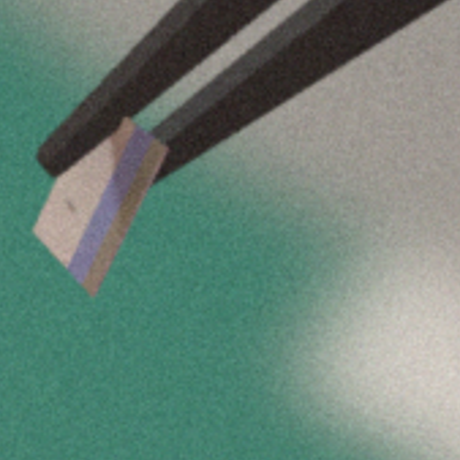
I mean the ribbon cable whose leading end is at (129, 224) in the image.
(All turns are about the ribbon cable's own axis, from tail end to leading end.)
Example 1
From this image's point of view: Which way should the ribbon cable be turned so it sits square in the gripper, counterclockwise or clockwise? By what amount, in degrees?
30.2° clockwise
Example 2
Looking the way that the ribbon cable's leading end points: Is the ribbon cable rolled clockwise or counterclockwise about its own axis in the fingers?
clockwise
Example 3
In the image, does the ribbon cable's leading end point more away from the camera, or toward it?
toward
